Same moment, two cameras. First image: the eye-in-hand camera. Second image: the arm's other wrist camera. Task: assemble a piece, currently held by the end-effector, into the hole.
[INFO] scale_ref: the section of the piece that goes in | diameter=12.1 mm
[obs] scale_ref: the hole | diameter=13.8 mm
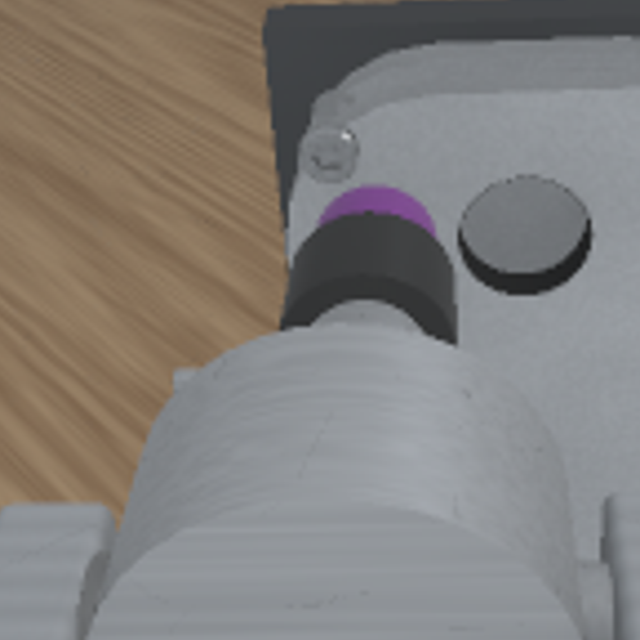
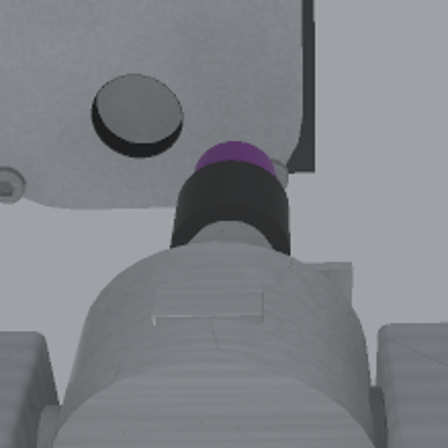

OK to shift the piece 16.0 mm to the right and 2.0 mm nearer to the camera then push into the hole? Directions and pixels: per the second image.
No. That move goes the wrong way. Move the piece 16.0 mm to the left and 2.0 mm nearer to the camera. Then push it straight in.

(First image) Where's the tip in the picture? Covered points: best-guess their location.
(376, 238)

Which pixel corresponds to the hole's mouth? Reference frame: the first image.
(525, 238)

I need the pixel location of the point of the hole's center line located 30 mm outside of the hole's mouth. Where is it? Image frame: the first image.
(540, 400)

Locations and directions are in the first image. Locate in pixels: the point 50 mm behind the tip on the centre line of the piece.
(346, 581)

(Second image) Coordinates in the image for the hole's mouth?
(137, 117)

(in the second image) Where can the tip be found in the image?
(235, 175)

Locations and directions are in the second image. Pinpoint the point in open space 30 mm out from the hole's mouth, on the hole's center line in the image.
(109, 221)

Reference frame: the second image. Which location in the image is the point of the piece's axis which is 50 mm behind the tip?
(219, 411)

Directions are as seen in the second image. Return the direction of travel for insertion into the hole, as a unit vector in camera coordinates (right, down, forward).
[0.03, -0.56, 0.83]

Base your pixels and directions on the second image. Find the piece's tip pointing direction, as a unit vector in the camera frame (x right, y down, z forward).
[0.03, -0.56, 0.83]

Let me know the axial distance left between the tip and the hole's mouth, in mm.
9.2 mm

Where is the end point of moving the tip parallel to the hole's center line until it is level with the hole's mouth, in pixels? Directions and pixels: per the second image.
(237, 146)

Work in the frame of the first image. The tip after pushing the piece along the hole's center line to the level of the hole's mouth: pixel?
(380, 195)

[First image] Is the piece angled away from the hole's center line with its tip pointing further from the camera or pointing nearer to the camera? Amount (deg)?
0 deg
